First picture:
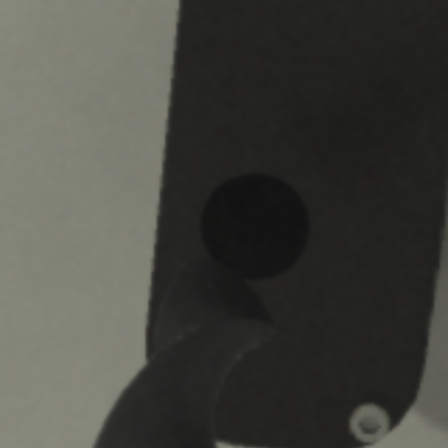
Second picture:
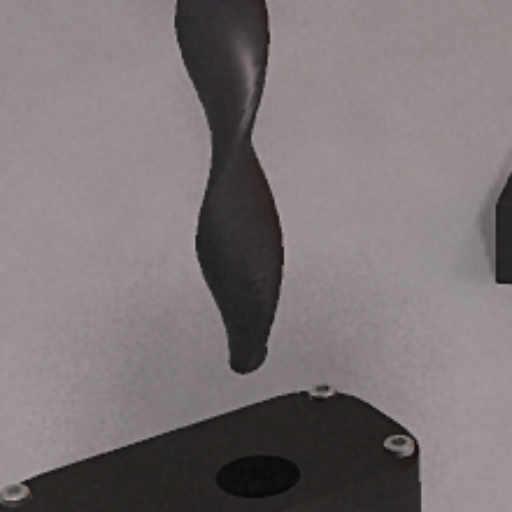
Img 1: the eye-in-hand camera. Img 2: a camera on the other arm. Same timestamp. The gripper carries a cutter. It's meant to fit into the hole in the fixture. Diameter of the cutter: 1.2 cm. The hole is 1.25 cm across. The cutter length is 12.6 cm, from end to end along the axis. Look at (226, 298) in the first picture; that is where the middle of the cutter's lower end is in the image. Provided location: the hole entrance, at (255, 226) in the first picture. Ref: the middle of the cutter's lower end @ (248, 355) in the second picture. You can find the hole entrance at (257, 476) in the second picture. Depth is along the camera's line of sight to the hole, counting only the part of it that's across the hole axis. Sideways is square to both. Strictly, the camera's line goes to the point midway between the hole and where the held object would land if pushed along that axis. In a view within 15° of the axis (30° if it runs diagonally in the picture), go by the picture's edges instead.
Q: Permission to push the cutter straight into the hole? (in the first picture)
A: Yes. It's lined up and straight, so guide it straight in.
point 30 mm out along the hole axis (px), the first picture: (208, 342)
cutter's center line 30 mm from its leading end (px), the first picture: (170, 439)
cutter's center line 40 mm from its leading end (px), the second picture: (226, 76)
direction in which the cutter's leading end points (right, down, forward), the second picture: [0.06, 0.86, 0.50]
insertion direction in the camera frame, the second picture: [0.06, 0.86, 0.50]
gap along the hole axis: 19.9 mm
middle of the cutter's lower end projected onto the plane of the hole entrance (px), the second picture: (257, 476)
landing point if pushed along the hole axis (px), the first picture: (255, 225)
